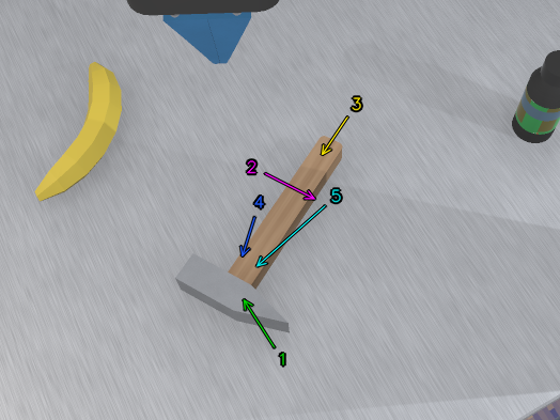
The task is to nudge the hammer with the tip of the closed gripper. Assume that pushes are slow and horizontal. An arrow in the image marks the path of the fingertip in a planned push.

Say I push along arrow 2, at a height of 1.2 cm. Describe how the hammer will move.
It slides, and turns clockwise by about 15° (seen from above).
